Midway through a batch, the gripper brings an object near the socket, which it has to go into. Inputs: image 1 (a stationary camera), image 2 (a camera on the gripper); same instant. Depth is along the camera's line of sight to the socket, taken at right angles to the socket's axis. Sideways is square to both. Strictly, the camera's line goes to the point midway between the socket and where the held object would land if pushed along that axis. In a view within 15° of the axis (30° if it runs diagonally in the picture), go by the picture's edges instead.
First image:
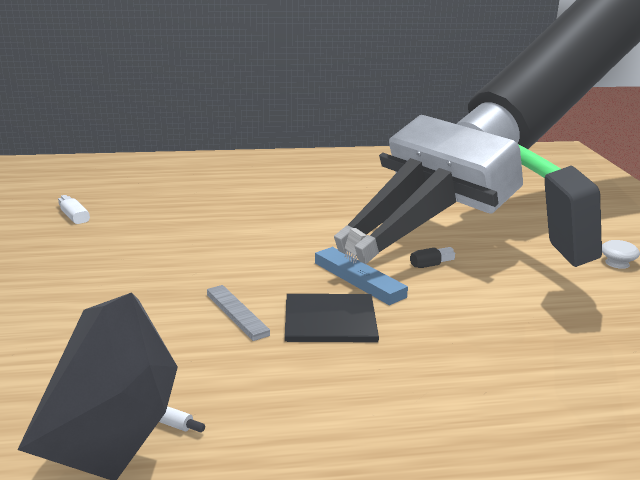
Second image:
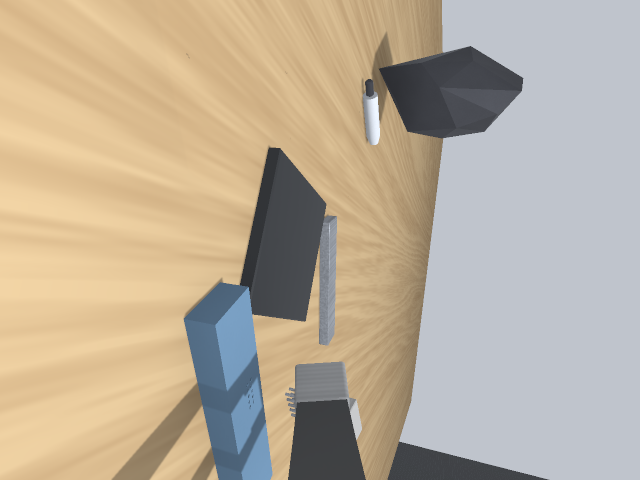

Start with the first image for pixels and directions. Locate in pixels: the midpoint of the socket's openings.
[363, 273]
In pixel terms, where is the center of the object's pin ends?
[350, 259]
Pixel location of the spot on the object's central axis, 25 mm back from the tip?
[358, 232]
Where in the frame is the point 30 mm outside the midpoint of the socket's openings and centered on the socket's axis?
[365, 240]
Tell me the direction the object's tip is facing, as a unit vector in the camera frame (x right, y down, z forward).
[-0.24, 0.88, 0.41]
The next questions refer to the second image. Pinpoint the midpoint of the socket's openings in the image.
[250, 393]
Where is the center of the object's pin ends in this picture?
[290, 401]
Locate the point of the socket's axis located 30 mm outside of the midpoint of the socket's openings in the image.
[334, 414]
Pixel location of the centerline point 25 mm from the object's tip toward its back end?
[353, 420]
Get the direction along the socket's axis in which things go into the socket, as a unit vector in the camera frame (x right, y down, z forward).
[-0.95, -0.11, 0.30]
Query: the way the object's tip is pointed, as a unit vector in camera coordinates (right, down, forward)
[-0.87, -0.06, 0.50]
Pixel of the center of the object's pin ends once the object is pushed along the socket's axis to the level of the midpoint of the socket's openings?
[262, 394]
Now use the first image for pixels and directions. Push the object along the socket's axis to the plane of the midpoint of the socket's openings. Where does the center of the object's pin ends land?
[349, 271]
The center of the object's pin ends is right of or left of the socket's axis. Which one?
Left
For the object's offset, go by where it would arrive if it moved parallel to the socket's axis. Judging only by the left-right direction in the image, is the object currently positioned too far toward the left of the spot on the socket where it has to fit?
Yes
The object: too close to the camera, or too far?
Too far
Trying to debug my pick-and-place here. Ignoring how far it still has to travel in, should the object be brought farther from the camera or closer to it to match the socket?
Closer
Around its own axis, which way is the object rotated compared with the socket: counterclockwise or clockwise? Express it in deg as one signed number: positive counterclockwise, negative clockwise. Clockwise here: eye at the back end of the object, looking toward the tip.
2
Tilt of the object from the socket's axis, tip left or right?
Left
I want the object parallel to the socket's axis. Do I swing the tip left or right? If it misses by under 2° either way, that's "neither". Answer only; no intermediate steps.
Right
